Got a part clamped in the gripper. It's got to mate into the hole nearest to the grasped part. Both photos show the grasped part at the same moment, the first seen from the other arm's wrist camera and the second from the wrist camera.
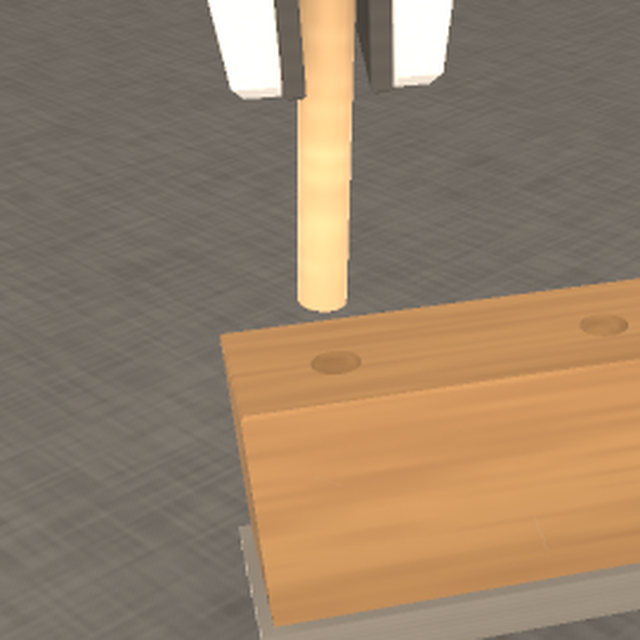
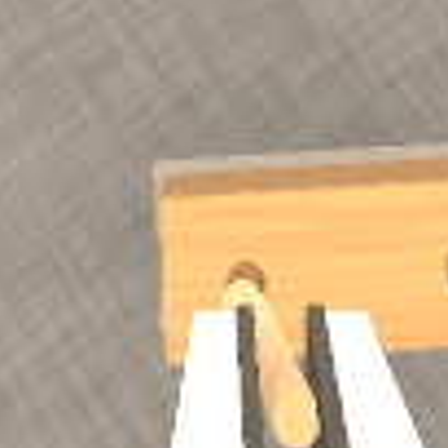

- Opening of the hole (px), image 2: [246, 283]
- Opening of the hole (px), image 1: [336, 362]
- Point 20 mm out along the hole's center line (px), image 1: [313, 151]
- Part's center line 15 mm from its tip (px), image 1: [324, 138]

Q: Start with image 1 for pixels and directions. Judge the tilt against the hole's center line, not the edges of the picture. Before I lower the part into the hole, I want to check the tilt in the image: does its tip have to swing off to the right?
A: Yes

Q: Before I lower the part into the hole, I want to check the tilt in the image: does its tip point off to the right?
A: No
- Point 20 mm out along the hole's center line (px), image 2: [253, 323]
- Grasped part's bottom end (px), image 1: [322, 299]
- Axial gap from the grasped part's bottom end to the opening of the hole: 0.7 cm

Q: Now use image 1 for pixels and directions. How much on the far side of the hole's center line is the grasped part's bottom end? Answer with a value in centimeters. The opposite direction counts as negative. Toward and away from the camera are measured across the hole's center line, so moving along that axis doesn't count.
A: -0.1

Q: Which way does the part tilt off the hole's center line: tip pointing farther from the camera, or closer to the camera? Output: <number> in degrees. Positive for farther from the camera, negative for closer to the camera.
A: 5

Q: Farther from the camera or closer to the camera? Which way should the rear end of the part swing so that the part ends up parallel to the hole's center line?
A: Farther
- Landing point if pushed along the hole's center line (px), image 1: [329, 365]

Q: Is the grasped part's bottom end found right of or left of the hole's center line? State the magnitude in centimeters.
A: 0.1 cm left

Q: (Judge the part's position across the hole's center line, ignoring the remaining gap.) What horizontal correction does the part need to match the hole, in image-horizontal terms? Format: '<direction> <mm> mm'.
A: right 1 mm
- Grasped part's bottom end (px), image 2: [242, 301]
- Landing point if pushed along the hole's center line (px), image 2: [240, 288]
